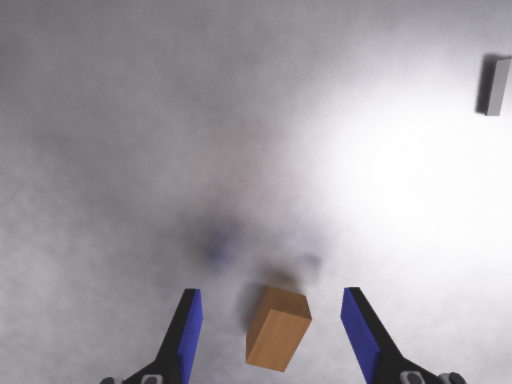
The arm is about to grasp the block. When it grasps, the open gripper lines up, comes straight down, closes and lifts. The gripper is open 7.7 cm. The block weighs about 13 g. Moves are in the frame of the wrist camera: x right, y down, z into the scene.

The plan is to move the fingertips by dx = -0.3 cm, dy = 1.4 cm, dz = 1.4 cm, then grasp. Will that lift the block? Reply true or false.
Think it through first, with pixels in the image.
Open fingertips: [201, 317] and [328, 315]
Their height above the table: 1.1 cm
Way in: clear.
The fingers overlap it by 0.8 cm from their tips.
Width at the pads: 2.6 cm
Once gripped, the pads press on it head-on.
Weight: about 13 g
Center of mass: [276, 328], 1.3 cm horizontally from the middle of where it's gripped
The pads can hold that.
Answer: true
